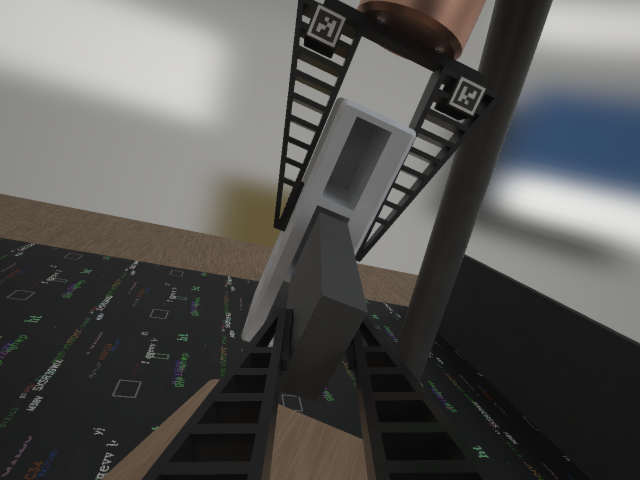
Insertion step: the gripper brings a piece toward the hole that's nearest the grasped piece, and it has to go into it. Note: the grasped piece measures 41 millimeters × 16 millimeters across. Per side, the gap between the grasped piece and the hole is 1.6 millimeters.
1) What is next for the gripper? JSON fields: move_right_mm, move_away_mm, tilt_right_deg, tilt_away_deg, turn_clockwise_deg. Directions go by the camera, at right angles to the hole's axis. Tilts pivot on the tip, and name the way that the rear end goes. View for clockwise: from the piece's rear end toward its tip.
{"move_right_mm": -0.6, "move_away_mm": -0.8, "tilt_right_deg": 0, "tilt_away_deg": 0, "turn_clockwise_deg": 0}
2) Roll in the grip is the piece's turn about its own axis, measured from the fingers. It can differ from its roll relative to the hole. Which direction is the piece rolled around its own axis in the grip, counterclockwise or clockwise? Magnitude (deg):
23.6° clockwise
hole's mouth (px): (317, 246)
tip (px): (318, 250)
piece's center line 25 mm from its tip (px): (318, 270)
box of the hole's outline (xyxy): [286, 205, 350, 285]
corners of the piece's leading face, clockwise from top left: (320, 212), (347, 223), (317, 286), (290, 276)
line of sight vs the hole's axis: 22.4°
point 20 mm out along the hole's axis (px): (317, 262)
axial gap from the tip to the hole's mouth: 3.2 mm
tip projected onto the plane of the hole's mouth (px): (318, 248)
